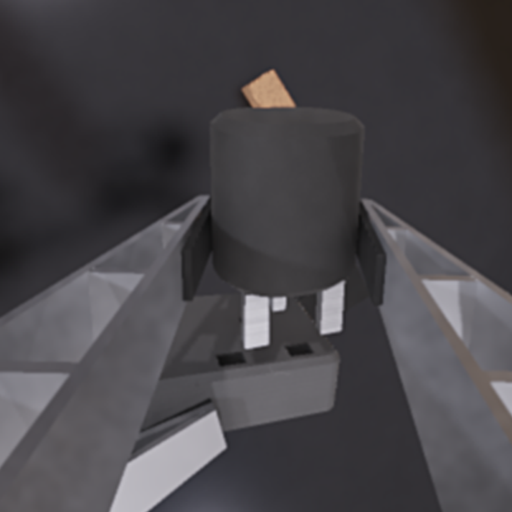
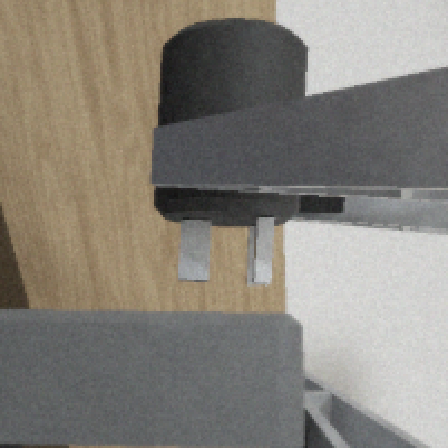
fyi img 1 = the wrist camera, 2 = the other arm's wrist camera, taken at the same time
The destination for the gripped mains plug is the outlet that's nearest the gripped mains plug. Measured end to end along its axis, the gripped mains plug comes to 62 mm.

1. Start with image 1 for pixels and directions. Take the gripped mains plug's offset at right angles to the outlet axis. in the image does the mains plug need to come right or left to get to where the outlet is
left

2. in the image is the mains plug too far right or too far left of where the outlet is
too far right

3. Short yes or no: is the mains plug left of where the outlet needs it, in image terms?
No

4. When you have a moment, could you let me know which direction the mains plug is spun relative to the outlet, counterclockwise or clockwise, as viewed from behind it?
Clockwise

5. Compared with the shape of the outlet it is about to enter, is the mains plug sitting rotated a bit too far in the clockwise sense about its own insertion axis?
Yes

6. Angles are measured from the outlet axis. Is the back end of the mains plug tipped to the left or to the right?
left

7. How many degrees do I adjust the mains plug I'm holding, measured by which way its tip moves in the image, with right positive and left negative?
-4°

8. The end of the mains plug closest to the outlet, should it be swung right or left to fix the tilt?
It should be swung left.

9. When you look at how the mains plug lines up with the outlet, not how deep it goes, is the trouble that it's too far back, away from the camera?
No

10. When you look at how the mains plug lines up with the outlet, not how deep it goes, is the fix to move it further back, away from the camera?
Yes

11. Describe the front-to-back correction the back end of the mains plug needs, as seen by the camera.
Leaning away from the camera
